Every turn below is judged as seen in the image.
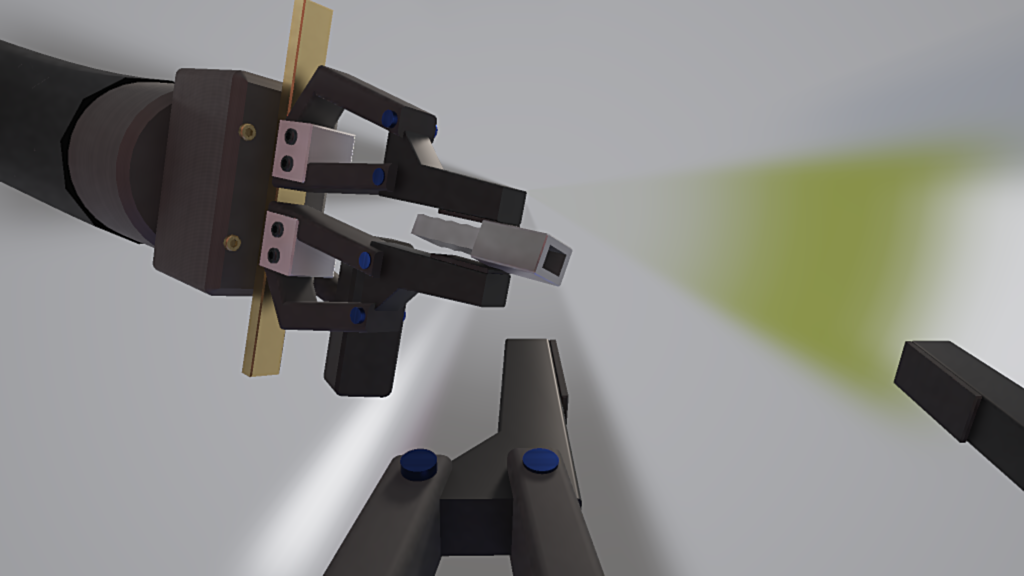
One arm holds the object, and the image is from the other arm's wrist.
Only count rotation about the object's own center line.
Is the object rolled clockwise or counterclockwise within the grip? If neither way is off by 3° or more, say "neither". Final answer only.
Clockwise
